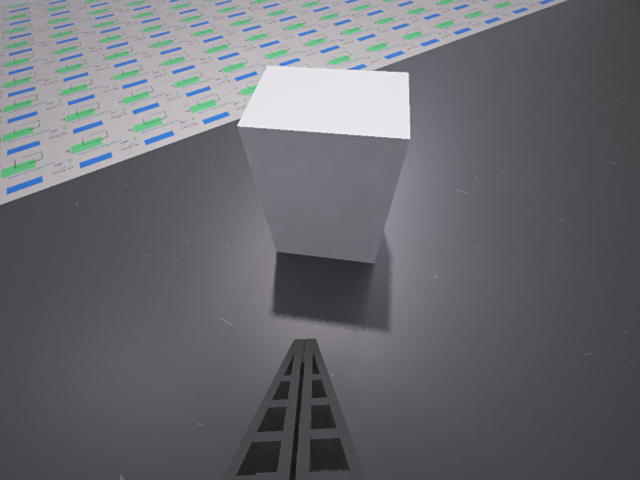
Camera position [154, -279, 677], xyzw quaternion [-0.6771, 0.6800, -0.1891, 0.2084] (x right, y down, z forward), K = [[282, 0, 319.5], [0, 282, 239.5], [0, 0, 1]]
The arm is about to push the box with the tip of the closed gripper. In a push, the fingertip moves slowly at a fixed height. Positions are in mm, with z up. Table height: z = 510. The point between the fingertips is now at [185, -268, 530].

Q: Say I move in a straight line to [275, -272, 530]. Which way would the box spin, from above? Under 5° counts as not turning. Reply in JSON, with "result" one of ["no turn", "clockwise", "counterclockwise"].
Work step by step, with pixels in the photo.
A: The push goes from [305, 346] to [315, 206].
In the photo, it goes mostly up.
The center of mass is at [329, 180]. Projected to the push's height, it's at [329, 211].
The push's line passes left of the center of mass.
Pushing up, left of the center of mass, turns it clockwise.
Answer: {"result": "clockwise"}

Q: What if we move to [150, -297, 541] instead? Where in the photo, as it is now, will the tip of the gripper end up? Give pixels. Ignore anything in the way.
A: [374, 433]

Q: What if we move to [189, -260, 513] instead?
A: [292, 345]

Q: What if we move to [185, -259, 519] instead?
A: [291, 351]

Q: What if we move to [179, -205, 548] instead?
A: [159, 351]

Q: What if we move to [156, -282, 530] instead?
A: [334, 415]
